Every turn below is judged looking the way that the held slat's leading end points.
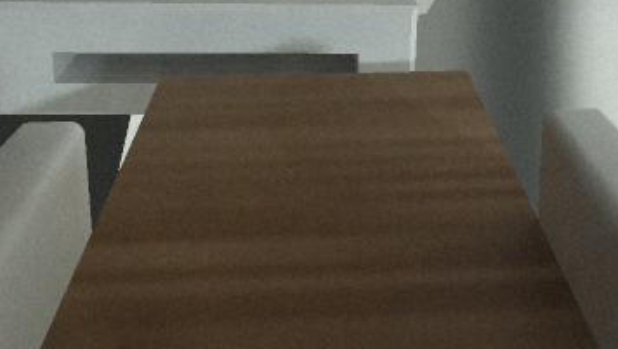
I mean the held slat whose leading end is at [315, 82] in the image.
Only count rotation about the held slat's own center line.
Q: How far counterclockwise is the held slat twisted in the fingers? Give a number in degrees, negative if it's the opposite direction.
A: 0
